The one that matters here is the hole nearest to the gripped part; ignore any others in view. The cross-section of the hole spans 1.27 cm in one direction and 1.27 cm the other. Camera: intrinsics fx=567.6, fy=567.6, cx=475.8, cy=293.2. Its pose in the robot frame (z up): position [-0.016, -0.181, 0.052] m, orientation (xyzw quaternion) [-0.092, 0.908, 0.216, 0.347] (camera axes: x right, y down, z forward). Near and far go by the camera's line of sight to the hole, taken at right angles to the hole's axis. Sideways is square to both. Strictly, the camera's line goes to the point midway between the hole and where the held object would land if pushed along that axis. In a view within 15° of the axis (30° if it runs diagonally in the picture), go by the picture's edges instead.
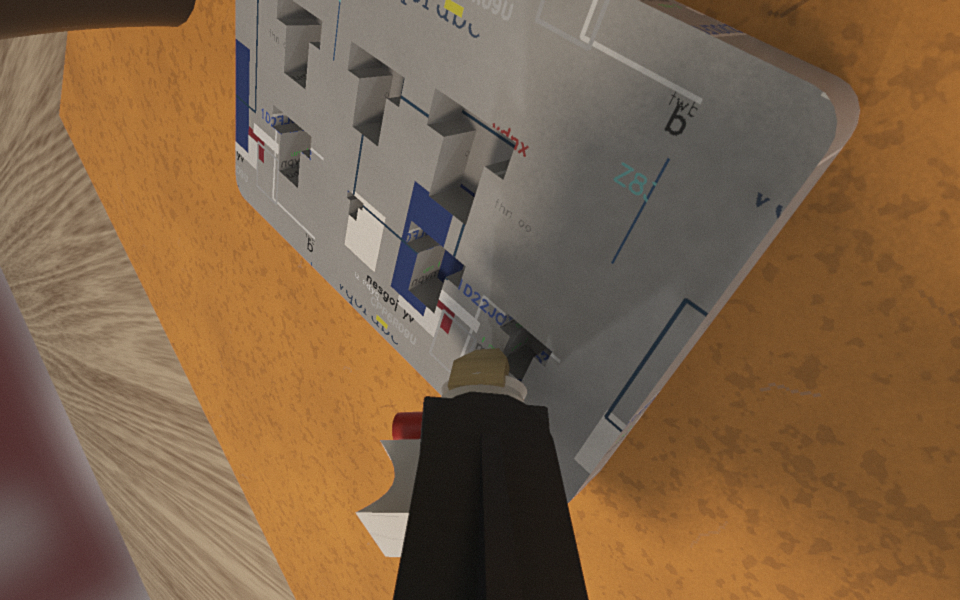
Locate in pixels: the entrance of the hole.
[518, 352]
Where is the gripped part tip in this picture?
[489, 357]
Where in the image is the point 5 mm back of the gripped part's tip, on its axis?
[486, 374]
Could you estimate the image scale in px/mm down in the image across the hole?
4.8
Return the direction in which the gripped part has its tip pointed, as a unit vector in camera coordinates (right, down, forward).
[0.15, -0.64, 0.76]
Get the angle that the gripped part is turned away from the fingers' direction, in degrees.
11
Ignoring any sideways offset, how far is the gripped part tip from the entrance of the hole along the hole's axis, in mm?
1.5 mm
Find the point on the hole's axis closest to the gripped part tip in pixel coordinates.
[514, 355]
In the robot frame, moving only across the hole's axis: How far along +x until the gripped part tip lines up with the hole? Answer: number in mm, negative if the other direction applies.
-6.6
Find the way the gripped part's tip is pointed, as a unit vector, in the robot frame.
[0.54, -0.22, -0.81]
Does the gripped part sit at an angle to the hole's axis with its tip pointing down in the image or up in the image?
up
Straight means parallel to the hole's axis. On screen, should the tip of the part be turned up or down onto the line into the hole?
down
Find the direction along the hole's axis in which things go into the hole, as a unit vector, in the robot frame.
[0.00, 0.00, -1.00]
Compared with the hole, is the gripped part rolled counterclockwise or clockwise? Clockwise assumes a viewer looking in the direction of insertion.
counterclockwise
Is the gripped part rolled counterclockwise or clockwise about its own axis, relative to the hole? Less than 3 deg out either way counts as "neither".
counterclockwise
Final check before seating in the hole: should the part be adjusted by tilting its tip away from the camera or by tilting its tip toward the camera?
It should be adjusted by tilting its tip 14° toward the camera.
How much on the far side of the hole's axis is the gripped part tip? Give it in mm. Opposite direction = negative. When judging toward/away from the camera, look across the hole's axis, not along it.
7.0
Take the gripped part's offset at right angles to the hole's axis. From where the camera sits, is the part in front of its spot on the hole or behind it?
behind
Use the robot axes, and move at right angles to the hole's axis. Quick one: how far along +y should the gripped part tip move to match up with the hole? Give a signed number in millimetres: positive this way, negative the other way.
-3.4
